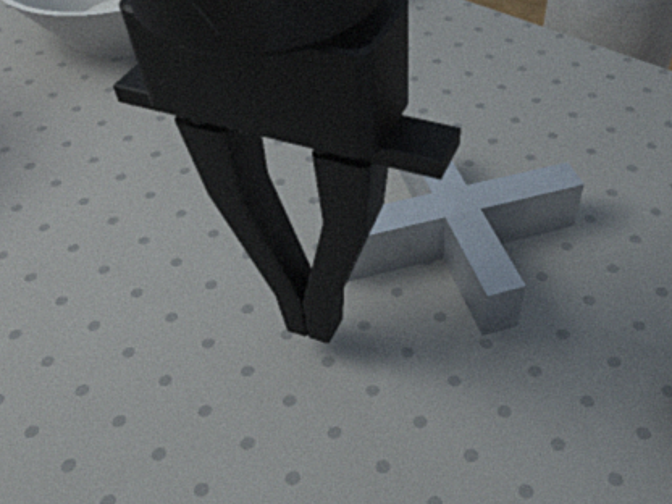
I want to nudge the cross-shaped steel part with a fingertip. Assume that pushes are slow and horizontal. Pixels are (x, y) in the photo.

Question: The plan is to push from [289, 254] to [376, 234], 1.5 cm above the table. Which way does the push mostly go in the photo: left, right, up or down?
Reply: right

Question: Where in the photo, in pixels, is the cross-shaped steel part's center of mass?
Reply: [454, 222]

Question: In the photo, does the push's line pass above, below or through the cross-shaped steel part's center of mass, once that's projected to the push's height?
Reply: Through it

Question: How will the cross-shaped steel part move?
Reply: It slides along with almost no turn.
